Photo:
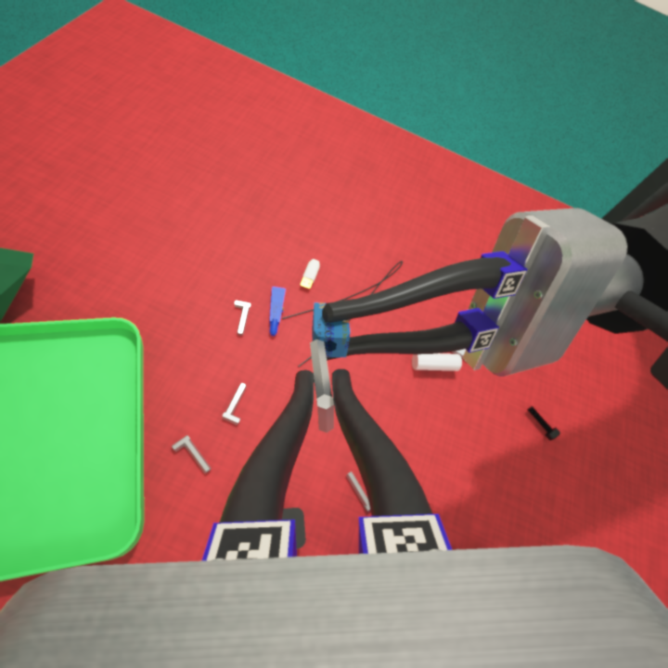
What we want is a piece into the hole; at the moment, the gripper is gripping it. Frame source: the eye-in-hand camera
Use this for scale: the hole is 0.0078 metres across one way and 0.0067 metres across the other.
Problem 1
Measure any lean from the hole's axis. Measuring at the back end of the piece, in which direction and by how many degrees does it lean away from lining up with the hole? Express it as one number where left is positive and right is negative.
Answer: -5°
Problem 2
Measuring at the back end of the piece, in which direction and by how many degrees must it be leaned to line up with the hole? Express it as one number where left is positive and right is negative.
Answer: +5°
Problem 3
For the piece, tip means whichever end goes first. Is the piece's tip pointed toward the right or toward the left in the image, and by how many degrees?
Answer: Toward the left, 5°
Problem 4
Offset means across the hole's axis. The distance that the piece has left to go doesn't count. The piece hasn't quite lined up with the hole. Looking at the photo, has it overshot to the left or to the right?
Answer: It has overshot to the left.
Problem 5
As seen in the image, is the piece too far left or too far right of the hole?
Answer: Too far left
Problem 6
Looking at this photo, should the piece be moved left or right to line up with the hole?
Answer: It should be moved right.
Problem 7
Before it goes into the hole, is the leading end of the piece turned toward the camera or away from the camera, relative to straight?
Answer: toward
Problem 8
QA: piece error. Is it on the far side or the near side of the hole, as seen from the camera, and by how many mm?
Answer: Near side, 2.6 mm
